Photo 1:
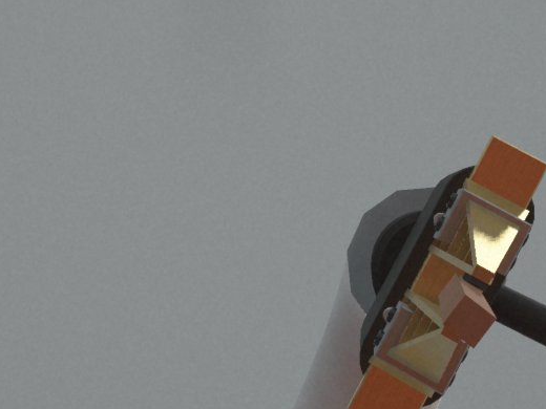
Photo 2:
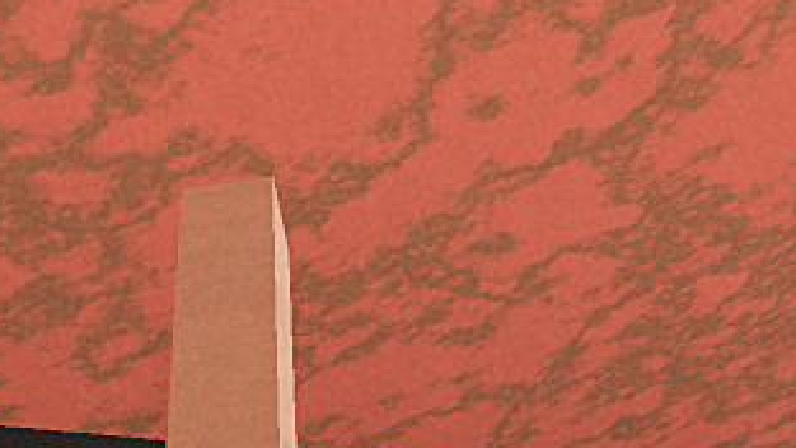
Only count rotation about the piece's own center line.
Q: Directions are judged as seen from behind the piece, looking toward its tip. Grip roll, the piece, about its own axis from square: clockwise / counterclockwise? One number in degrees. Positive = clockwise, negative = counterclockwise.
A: -9.0
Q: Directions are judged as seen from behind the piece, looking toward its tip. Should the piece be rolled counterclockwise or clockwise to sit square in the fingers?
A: Clockwise
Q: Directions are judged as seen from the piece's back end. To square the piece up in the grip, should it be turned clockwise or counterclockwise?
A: Clockwise
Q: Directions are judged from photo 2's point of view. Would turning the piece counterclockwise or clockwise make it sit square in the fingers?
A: Clockwise
